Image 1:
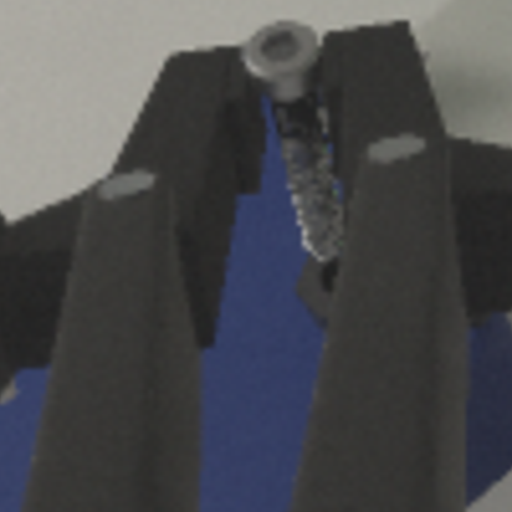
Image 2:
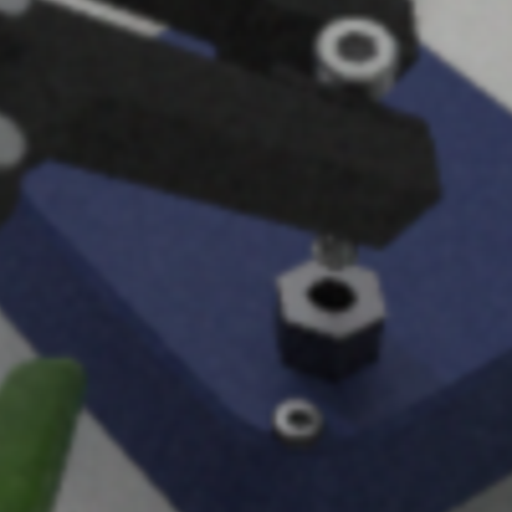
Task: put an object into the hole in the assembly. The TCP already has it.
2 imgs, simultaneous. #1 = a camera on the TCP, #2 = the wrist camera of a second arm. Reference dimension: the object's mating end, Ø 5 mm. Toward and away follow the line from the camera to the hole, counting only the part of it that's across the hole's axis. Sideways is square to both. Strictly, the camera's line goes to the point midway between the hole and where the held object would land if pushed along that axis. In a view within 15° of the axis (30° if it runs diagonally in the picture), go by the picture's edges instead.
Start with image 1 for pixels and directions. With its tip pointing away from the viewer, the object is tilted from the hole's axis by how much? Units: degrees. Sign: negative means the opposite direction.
+7.5
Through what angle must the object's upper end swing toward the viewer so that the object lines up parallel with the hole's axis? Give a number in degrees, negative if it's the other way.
-7.5
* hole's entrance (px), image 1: (343, 273)
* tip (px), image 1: (326, 242)
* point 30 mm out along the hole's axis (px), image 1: (246, 113)
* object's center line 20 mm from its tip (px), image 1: (301, 133)
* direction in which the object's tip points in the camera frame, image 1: [0.20, 0.63, 0.75]
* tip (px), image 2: (335, 253)
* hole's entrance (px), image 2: (331, 295)
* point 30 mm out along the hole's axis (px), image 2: (358, 79)
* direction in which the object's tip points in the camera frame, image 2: [-0.05, 0.67, 0.74]
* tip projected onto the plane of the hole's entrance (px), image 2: (330, 297)
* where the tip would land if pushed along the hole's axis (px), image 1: (345, 274)
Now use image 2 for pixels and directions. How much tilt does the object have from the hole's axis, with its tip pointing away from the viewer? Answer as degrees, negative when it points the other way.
+12.9
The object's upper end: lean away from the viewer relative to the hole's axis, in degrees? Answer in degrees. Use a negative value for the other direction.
-12.9
